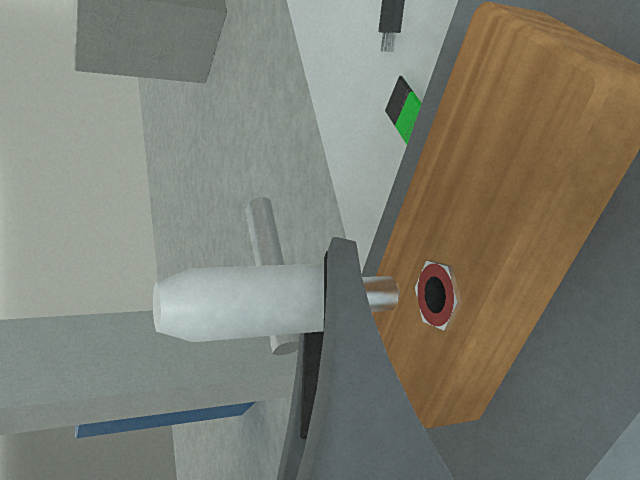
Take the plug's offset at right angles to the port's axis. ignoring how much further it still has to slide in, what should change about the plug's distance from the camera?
make it closer

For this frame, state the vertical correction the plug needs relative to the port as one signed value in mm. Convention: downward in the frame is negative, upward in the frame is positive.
-1.0 mm

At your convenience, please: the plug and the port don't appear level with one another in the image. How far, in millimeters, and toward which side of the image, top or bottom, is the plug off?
Toward the top, 1.0 mm
